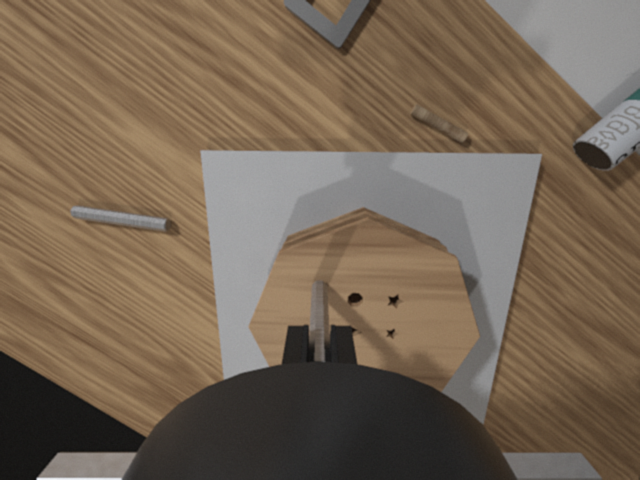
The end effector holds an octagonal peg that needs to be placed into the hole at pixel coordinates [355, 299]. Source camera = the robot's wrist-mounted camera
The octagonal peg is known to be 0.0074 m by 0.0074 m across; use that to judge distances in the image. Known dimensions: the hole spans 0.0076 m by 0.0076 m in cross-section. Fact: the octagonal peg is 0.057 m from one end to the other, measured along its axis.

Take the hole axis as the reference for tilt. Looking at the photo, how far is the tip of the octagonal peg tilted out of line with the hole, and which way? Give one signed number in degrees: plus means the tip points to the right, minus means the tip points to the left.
-3°
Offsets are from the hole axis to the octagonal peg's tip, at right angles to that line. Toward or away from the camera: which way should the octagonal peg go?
Away from the camera
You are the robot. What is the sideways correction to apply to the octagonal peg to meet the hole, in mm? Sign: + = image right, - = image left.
+17.6 mm
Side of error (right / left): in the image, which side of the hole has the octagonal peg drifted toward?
Left
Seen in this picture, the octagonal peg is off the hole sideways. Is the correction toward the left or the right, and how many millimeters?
Toward the right, 17.6 mm
